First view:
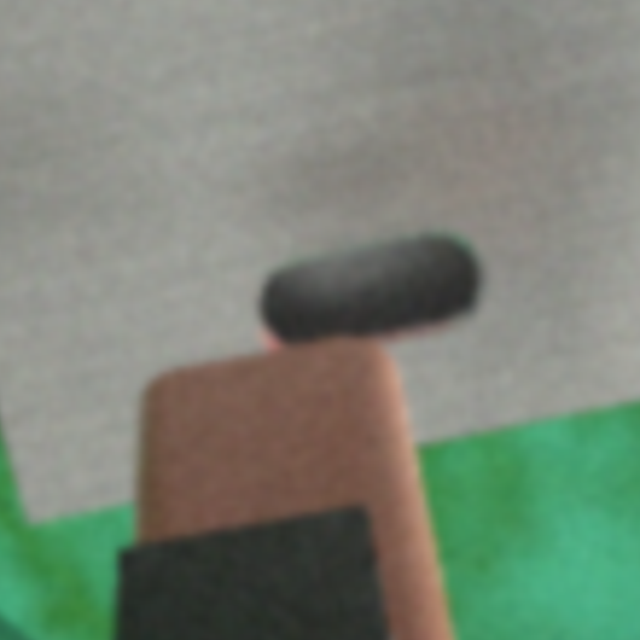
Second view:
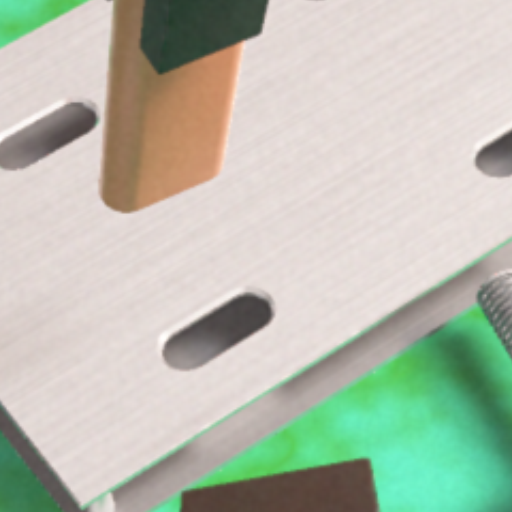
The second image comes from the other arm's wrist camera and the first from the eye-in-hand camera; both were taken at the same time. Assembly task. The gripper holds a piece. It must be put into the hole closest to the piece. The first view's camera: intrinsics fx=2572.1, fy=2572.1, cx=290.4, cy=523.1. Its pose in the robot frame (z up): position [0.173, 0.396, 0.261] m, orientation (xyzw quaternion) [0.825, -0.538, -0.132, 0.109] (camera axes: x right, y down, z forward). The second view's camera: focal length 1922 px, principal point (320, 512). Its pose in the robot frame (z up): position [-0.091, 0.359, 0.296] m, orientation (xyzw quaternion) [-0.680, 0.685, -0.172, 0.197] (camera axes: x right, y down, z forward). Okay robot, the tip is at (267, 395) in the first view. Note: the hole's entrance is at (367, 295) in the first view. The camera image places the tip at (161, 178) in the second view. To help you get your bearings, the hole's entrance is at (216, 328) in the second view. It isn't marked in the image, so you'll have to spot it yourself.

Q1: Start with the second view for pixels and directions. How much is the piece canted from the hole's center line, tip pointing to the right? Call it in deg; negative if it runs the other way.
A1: -10
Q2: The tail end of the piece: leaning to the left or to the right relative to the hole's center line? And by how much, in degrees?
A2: 10 deg right
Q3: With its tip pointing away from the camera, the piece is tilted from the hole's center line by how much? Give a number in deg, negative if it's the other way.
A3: 6
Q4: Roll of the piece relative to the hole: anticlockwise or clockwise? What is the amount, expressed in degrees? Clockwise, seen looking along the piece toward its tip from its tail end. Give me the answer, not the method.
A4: 4 deg clockwise
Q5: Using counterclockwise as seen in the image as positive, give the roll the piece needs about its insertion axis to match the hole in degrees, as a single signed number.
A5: 4
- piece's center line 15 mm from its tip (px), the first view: (274, 474)
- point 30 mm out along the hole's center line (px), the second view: (202, 222)
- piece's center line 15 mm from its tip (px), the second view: (168, 120)
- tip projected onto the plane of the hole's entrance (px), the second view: (185, 331)
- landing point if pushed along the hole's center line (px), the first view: (314, 277)
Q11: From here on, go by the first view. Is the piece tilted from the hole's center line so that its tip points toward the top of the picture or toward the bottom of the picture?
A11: up
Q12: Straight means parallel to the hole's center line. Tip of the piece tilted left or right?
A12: Left
